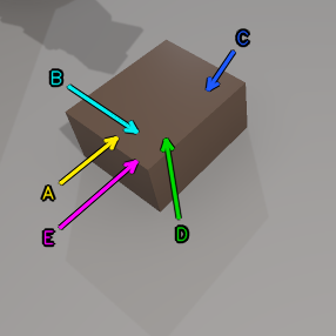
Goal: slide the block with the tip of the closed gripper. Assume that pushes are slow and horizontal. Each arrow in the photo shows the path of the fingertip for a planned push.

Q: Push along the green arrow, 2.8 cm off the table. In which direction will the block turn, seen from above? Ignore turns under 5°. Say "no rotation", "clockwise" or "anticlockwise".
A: clockwise
